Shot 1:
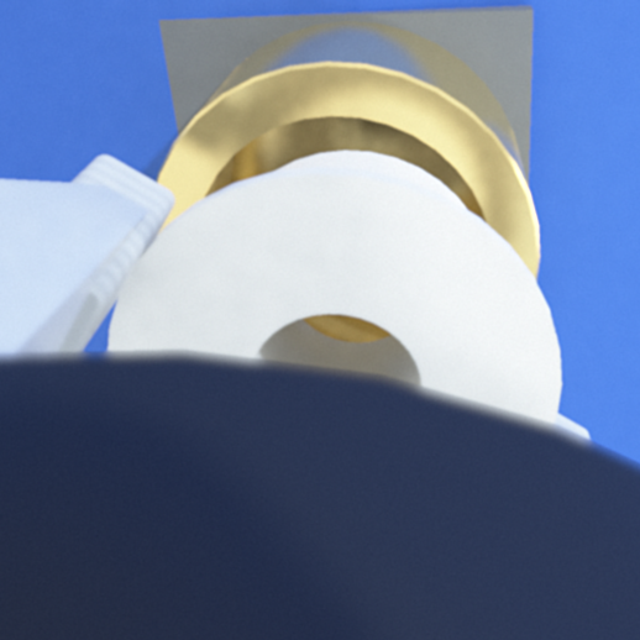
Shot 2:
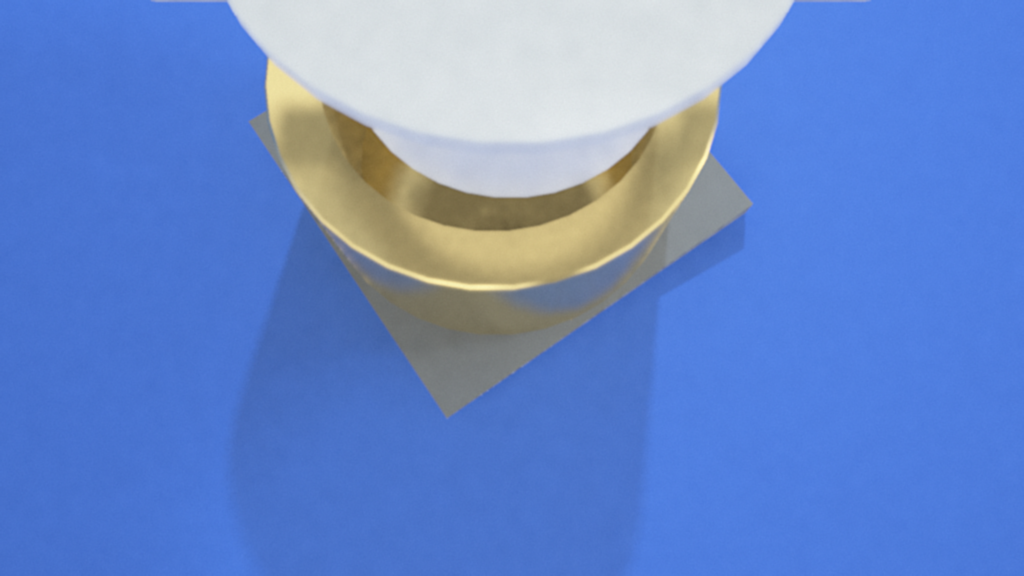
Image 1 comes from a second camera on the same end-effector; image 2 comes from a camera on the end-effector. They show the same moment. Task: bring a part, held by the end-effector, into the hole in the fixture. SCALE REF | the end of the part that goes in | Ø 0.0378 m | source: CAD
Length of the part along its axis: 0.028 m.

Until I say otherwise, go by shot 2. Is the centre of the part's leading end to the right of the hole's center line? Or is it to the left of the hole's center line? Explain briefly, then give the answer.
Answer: Leading end at [510, 46], hole at [493, 67]
Gap along the axis ≈ 4.3 mm
Pushed straight in, it lands at [510, 65]
Its miss has a component of 17.4 px to the right
Scale that way ≈ 8.14 px/mm
Offset = 17.4 / 8.14 = 2.1 mm
Final answer: Right
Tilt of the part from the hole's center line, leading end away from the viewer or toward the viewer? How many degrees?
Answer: 0 degrees
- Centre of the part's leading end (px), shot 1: [355, 282]
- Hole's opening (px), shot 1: [344, 262]
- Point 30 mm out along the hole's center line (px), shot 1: [321, 372]
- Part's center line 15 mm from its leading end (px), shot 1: [345, 334]
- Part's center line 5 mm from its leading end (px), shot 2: [510, 20]
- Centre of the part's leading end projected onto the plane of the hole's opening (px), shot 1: [357, 269]
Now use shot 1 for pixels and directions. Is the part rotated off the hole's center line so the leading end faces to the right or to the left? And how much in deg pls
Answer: 0 degrees
